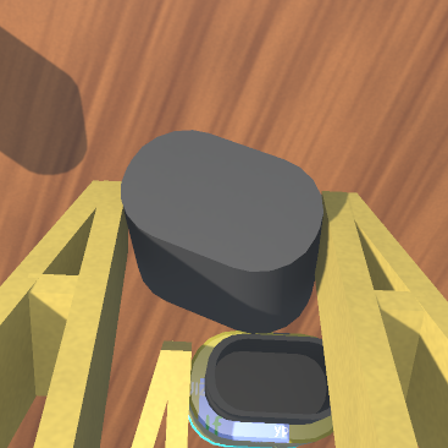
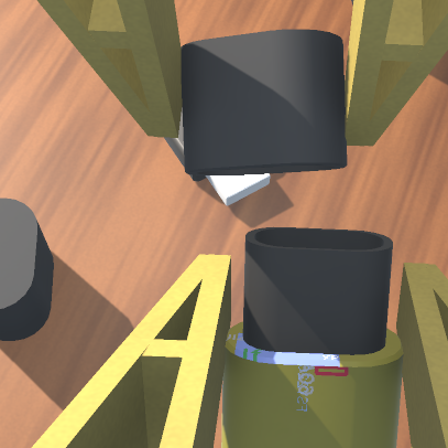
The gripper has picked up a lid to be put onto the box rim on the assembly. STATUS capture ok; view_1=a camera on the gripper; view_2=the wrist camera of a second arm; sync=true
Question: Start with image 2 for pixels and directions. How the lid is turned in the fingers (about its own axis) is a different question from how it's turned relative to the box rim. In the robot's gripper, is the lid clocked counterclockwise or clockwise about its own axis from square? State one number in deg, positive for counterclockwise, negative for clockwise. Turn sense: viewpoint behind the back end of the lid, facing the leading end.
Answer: -22.6
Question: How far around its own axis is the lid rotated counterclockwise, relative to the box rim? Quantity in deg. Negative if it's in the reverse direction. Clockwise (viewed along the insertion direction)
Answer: -22.1
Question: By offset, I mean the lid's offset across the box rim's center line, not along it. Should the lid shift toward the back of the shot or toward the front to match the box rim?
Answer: Toward the front
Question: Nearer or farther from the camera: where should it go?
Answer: nearer
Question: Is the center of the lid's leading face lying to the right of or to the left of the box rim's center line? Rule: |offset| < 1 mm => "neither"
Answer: left
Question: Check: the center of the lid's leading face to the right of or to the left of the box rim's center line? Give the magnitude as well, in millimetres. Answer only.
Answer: 9 mm left
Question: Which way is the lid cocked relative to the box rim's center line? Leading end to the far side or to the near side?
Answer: near side
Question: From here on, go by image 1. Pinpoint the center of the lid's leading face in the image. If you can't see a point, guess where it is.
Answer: (224,266)
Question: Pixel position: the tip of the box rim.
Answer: (278,375)
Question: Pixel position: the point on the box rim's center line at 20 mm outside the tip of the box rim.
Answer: (293,360)
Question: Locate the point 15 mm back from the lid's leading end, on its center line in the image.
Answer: (221,216)
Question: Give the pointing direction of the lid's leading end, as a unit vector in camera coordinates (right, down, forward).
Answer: [0.06, 0.54, 0.84]
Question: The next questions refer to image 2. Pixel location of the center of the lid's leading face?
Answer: (265,170)
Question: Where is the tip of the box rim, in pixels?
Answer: (319,238)
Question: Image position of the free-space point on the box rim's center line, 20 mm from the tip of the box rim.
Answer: (326,101)
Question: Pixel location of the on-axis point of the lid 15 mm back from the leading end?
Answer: (261,77)
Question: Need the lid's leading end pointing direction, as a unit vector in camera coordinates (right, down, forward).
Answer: [0.04, 1.00, 0.02]
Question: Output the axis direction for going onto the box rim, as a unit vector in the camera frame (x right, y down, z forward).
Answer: [-0.04, 0.97, 0.26]
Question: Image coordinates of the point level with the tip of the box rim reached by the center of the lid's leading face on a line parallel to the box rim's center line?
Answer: (263,213)
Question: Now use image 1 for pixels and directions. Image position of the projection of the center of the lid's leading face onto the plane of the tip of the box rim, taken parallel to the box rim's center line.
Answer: (223,276)
